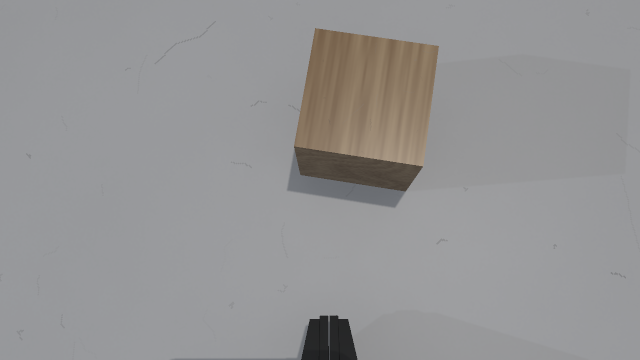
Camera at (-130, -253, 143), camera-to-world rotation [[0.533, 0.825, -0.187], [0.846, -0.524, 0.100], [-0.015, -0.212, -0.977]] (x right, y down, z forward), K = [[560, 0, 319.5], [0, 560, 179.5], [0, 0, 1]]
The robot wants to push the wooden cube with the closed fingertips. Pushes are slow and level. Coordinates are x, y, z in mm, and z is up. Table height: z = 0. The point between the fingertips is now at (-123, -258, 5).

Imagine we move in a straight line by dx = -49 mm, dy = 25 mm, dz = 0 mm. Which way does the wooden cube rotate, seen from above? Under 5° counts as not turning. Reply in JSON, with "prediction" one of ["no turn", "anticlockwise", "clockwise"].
{"prediction": "clockwise"}

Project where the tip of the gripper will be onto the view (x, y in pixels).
(309, 116)

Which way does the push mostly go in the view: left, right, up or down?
up

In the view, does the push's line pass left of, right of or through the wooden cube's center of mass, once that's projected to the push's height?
Left of it
